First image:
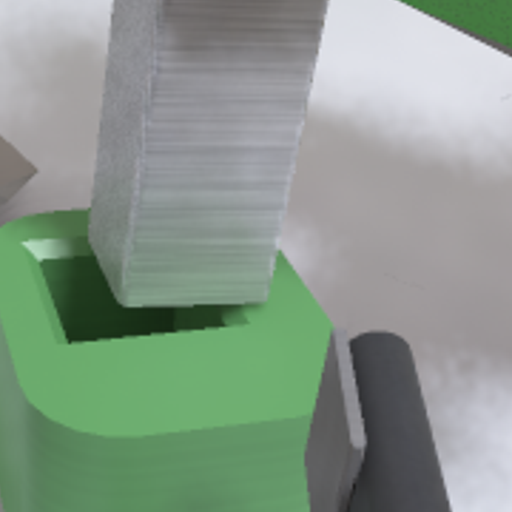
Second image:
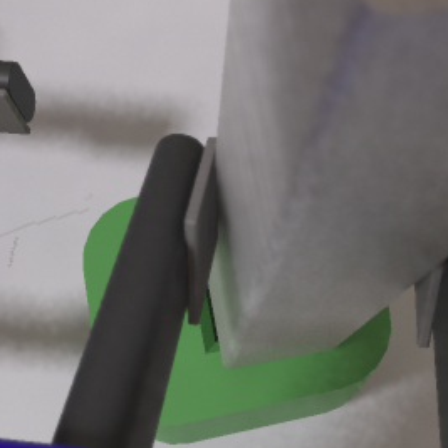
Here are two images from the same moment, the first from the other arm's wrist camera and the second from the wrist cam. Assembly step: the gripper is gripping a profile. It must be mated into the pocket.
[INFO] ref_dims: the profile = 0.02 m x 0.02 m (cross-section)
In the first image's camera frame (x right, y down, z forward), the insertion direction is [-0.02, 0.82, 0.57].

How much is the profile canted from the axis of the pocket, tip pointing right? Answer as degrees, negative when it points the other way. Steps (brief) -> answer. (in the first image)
Tip at (174, 266)
30 mm back along its center line: (208, 46)
If it were straight, that would be at (194, 51)
The difference has a component of 14.1 px right
At about 8.46 px/mm, that's 14.1 / 8.46 = 1.7 mm
Its tail end leans asin(1.7 / 30) = 3° that way, so its tip points left
Answer: -3
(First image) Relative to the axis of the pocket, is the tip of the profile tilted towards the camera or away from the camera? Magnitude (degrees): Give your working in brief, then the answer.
If it were straight, the profile would be seen about 58° from end-on
It's seen about 63° from end-on
Its tail end leans 63 - 58 = 5° away from the camera, so its tip points towards the camera
Answer: 5 degrees towards
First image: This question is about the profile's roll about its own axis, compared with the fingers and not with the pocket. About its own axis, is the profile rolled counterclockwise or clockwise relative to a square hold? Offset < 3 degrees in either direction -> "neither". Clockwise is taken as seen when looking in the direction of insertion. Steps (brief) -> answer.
Across its tip, its midline runs from (101, 268) to (245, 265)
Square in the fingers, that would run from (99, 257) to (249, 276)
So it's rolled about 17° counterclockwise
Answer: Counterclockwise
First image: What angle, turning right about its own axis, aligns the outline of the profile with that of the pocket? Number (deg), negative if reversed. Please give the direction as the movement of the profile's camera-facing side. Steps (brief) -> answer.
Across its tip, its midline runs from (101, 268) to (245, 265)
Matched to the pocket, that would run from (101, 268) to (244, 265)
So it's rolled about 1° left
Answer: +1
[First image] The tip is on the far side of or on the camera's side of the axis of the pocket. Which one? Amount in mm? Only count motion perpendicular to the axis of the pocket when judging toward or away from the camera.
2.1 mm to the far side
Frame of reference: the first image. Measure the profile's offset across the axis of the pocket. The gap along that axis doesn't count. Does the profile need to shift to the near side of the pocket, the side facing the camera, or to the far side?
near
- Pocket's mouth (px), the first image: (129, 280)
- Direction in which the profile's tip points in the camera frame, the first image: [-0.08, 0.86, 0.51]
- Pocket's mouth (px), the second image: (262, 270)
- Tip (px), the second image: (270, 301)
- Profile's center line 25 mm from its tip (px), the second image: (286, 270)
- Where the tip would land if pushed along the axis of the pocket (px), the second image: (270, 303)
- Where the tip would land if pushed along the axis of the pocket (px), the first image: (173, 275)
